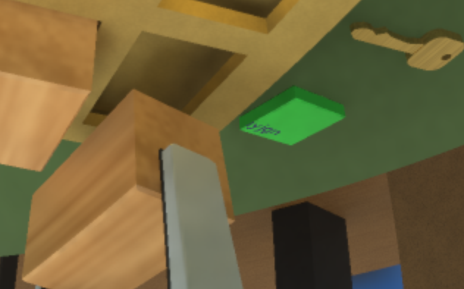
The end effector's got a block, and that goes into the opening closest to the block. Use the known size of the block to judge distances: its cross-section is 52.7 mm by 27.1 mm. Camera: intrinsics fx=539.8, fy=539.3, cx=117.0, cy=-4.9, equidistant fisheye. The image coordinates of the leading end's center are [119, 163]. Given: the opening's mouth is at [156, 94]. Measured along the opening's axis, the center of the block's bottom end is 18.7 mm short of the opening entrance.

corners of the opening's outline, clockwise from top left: [141, 30], [248, 55], [165, 139], [81, 123]
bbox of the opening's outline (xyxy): [81, 30, 248, 139]
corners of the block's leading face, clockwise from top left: [133, 89], [213, 127], [108, 219], [36, 192]
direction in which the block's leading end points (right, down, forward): [0.00, -0.54, 0.84]
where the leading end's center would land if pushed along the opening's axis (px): [122, 105]
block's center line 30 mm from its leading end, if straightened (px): [113, 268]
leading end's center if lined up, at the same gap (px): [155, 155]
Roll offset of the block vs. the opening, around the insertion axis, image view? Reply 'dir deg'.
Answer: cw 15
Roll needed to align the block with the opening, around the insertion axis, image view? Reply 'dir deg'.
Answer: ccw 15
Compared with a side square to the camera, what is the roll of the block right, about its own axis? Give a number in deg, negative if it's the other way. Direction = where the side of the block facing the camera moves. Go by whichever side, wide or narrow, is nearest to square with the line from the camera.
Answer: 34
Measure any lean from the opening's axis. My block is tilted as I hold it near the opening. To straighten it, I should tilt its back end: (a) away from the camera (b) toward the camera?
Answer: a
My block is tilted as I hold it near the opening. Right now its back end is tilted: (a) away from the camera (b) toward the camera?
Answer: b
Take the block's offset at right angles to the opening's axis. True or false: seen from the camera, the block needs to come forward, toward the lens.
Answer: True
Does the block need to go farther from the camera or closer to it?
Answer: Closer to the camera, by 7 mm.
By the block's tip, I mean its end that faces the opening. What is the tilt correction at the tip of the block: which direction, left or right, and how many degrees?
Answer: Right, 3°
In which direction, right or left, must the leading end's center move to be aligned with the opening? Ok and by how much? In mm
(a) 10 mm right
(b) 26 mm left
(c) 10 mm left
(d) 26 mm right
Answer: a
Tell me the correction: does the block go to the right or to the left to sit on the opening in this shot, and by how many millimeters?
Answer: To the right, 10 millimeters
